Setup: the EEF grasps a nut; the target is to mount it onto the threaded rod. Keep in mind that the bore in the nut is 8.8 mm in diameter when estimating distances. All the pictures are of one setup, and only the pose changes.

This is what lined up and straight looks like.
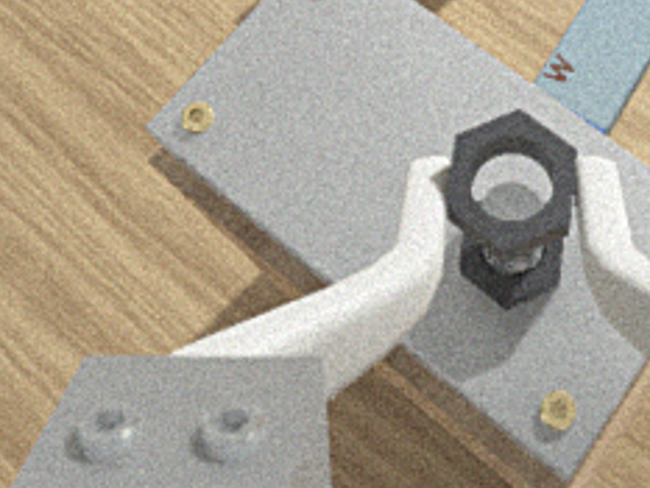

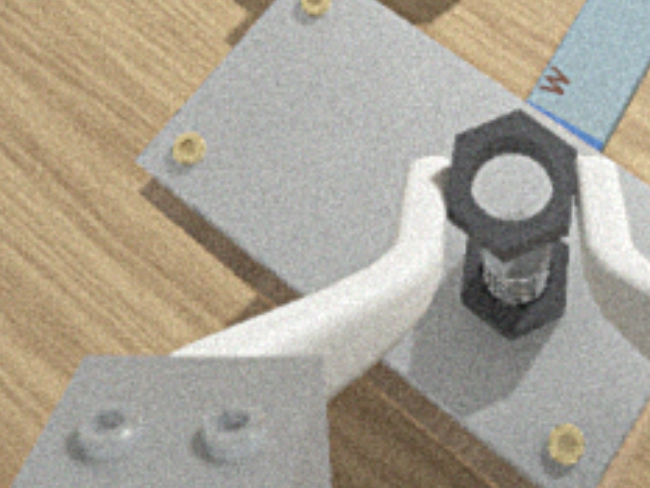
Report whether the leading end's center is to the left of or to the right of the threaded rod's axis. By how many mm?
0.3 mm left
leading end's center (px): [512, 194]
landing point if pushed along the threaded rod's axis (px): [512, 210]

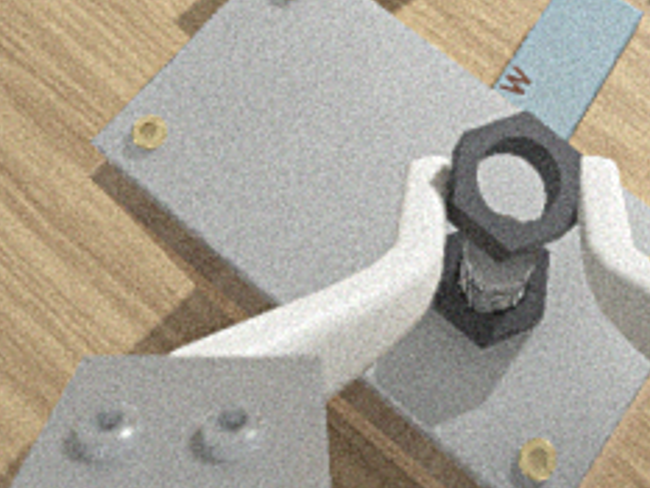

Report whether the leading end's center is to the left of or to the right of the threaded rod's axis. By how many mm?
0.5 mm right
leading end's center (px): [505, 194]
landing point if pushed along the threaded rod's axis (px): [504, 196]

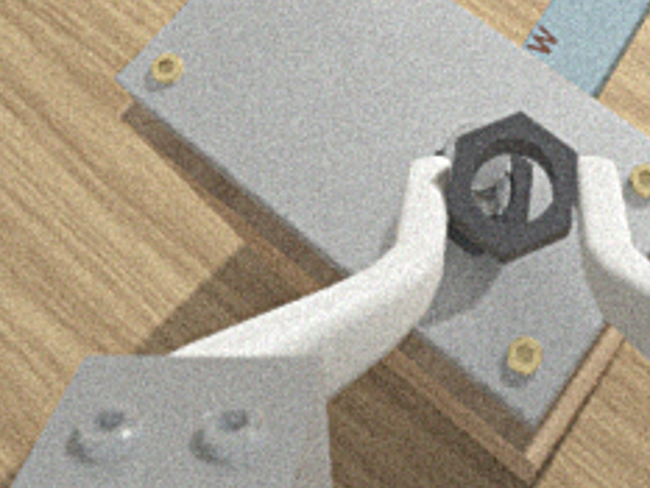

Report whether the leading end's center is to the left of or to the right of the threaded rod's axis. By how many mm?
3.9 mm right
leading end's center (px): [511, 195]
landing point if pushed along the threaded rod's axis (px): [511, 206]

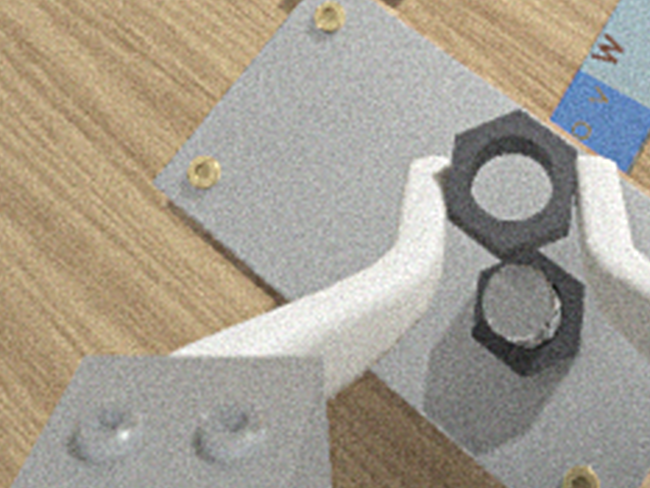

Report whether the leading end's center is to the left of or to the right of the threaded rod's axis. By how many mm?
0.1 mm left
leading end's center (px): [512, 194]
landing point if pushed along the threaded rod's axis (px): [515, 200]

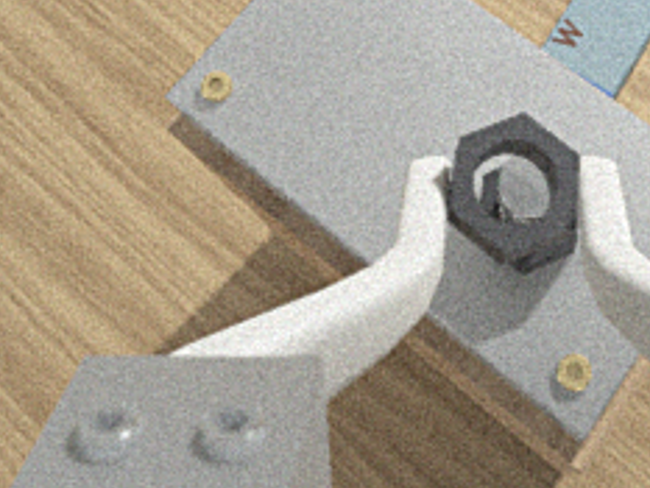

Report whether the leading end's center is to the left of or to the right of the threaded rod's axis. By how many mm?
2.6 mm left
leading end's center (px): [508, 195]
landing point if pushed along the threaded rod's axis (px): [509, 213]

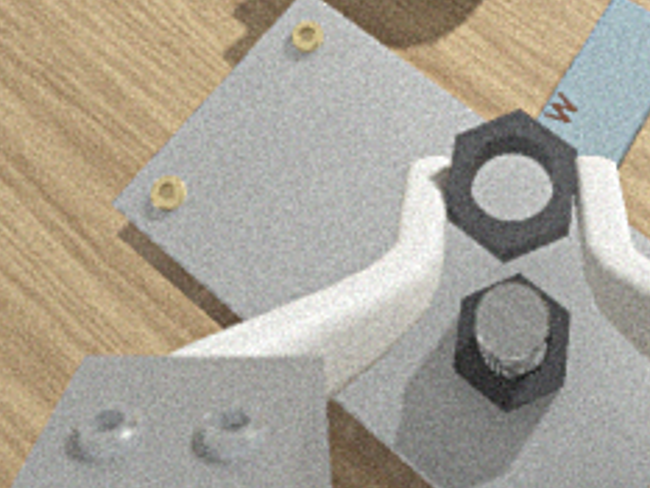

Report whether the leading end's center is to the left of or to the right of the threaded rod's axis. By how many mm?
0.2 mm right
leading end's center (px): [512, 194]
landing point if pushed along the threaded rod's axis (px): [512, 196]

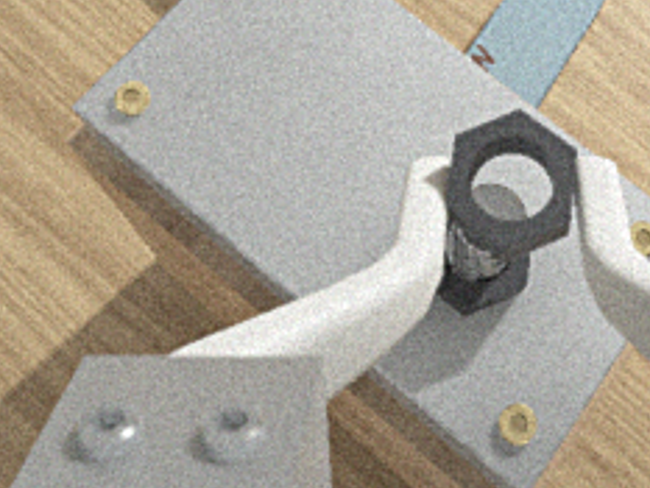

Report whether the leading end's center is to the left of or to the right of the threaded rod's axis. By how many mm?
2.1 mm right
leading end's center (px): [512, 194]
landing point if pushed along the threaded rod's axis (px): [510, 197]
